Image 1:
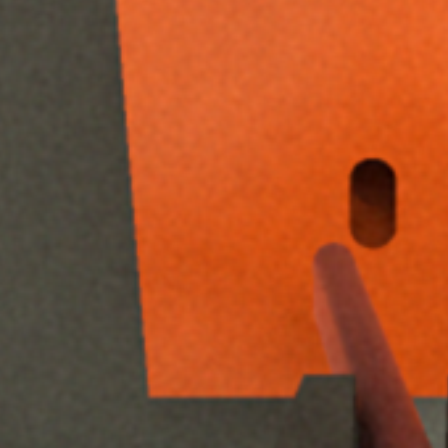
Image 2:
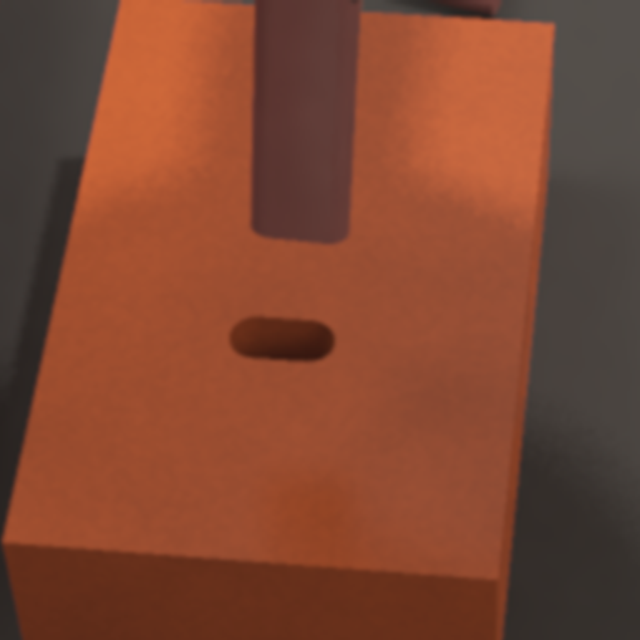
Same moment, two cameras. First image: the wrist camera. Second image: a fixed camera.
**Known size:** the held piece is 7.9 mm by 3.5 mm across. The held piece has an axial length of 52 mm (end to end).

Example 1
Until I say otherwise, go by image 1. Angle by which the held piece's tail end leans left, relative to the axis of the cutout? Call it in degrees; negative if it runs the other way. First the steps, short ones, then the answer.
Tip at (333, 286)
20 mm back along its center line: (368, 386)
If it were straight, that would be at (320, 376)
The difference has a component of 49.7 px right
At about 13.97 px/mm, that's 49.7 / 13.97 = 3.6 mm
Its tail end leans asin(3.6 / 20) = 10° that way, so its tip points left
Answer: -10
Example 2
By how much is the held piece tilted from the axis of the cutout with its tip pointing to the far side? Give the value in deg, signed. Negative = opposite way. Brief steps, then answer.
Tip at (333, 286)
20 mm back along its center line: (368, 386)
If it were straight, that would be at (320, 376)
The difference has a component of 5.9 px to the far side
At about 12.88 px/mm, that's 5.9 / 12.88 = 0.5 mm
Its tail end leans asin(0.5 / 20) = 1° that way, so its tip points to the near side
Answer: -1
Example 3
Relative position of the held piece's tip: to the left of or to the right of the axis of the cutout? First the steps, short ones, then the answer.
Tip at (333, 286), cutout at (372, 203)
Gap along the axis ≈ 17.5 mm
Pushed straight in, it lands at (342, 229)
Its miss has a component of 26.9 px left
Scale that way ≈ 10.35 px/mm
Offset = 26.9 / 10.35 = 2.6 mm
Answer: left
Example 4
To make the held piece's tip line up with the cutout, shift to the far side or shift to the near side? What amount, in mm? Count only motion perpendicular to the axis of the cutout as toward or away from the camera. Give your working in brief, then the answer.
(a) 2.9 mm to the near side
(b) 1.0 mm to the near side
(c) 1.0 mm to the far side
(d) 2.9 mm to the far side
Image 1: tip at (333, 286), cutout at (372, 203)
Image 2: tip at (299, 227), cutout at (282, 339)
Let g be the gap along the axis, d the offset away from image 1's camera, and s the offset to the right in image 1
s ≈ -2.6 mm
In image 1 it looks 7.3 mm out along the axis: 0.26 g + 0.96 d + 0.04 s = 7.3
In image 2 it looks 8.7 mm out along the axis: 0.64 g - 0.23 d + 0.73 s = 8.7
Solving: g = 17.6 mm, d = 2.9 mm
Answer: a
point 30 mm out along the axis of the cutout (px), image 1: (364, 307)
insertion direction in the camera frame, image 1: [0.00, -0.39, 0.92]
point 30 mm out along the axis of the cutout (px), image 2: (264, 84)
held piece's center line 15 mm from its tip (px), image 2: (305, 69)
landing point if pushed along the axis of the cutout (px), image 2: (308, 368)
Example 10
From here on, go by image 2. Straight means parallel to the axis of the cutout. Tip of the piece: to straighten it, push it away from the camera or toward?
Away
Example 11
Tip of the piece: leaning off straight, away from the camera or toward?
Toward
